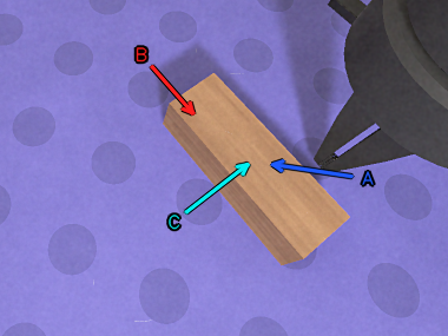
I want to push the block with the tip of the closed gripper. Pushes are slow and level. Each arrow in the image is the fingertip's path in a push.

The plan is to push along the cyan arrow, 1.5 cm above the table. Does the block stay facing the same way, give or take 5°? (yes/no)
yes
